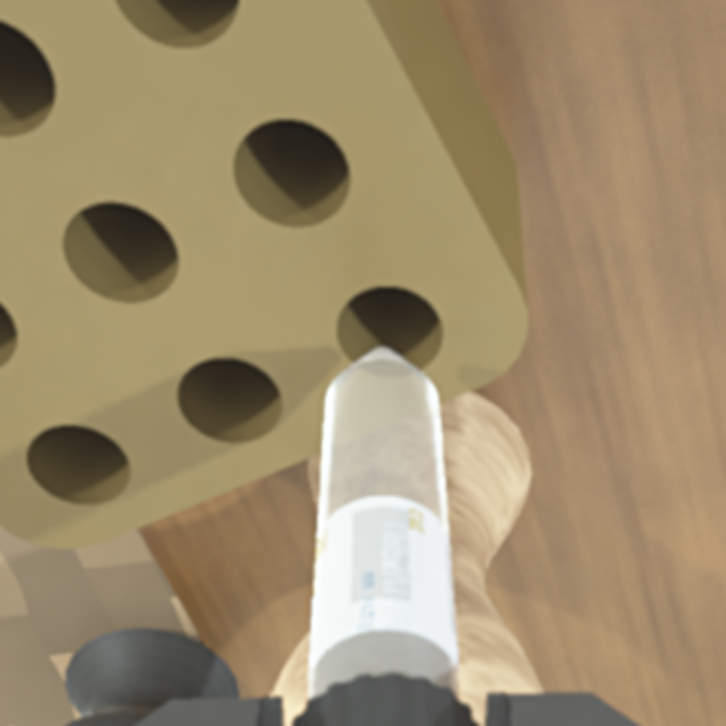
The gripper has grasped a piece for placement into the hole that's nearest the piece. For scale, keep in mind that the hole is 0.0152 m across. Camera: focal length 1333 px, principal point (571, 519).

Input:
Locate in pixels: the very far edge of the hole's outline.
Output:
(386, 377)
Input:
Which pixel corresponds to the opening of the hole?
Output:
(389, 332)
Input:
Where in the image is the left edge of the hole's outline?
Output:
(336, 327)
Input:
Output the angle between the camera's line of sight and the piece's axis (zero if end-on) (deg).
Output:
29
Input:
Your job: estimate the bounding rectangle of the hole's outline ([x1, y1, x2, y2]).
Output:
[336, 285, 443, 377]
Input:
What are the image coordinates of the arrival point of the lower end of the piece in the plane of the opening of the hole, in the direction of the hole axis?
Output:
(384, 330)
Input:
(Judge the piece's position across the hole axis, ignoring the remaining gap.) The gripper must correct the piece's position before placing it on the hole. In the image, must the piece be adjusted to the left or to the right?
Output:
To the right
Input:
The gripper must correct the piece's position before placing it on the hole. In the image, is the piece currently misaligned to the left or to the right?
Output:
To the left
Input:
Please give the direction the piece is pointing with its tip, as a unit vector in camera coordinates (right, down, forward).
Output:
[-0.12, -0.58, 0.81]
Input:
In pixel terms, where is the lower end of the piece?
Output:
(382, 359)
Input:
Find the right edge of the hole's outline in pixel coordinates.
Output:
(443, 338)
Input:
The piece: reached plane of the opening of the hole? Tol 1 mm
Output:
no
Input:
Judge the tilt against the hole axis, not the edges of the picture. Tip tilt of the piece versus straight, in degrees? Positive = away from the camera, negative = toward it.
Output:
+4°
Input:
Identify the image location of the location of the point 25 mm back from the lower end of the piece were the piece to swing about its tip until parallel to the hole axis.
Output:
(372, 467)
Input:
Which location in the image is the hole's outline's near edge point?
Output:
(394, 285)
